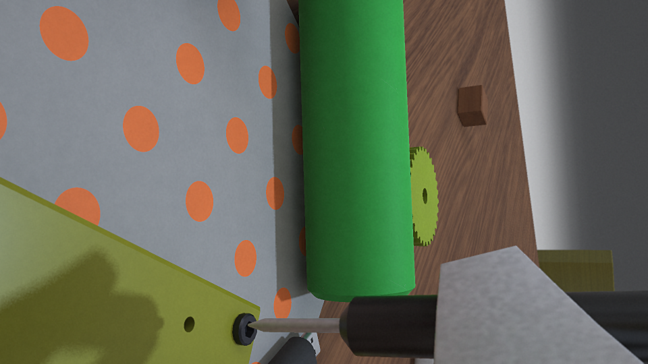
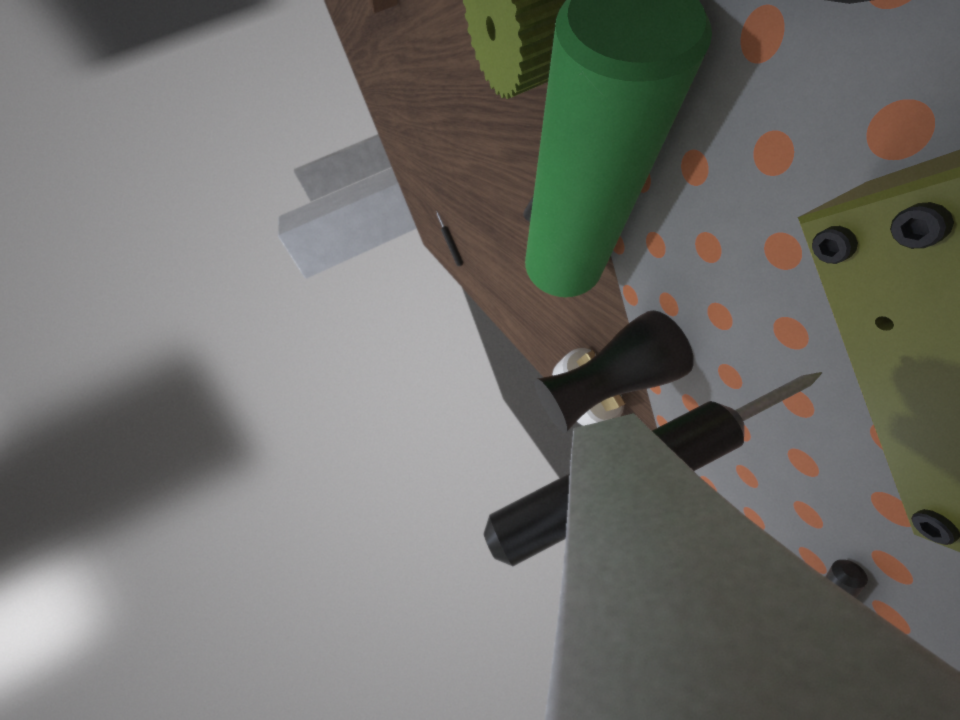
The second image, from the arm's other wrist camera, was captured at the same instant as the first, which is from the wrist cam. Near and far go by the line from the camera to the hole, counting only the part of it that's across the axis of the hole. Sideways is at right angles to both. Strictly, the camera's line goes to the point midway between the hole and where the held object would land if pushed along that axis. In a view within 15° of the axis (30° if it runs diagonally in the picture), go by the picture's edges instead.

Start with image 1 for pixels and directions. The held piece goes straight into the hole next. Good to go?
Not yet. Tilt the held piece's rear end 4 deg down in the image, pivoting on its leading end. Move the held piece 1 mm down in the image and 2 mm away from the camera. Then slide it straight in.
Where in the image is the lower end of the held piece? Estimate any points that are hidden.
(248, 325)
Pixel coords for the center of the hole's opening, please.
(189, 324)
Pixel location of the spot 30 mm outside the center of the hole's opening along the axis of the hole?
(364, 341)
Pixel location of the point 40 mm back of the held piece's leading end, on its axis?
(550, 327)
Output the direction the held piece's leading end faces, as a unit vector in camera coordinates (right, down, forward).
[-0.90, 0.12, 0.43]
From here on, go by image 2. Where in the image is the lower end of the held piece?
(821, 372)
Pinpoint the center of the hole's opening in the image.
(884, 323)
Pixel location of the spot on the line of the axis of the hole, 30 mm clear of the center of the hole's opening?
(724, 416)
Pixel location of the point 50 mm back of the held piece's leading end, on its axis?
(523, 528)
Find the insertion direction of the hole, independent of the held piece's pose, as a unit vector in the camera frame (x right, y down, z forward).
[0.88, -0.45, 0.13]
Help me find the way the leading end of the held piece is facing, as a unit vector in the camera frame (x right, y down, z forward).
[0.90, -0.44, 0.06]
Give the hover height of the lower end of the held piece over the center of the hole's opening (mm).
13 mm
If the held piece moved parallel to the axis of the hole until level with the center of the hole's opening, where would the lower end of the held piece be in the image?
(885, 335)
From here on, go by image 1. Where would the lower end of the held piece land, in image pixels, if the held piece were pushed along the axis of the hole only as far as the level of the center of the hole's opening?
(181, 318)
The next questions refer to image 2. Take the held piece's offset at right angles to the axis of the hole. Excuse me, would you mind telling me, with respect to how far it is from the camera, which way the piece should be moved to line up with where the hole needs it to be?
Nearer the camera
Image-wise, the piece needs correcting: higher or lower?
Higher
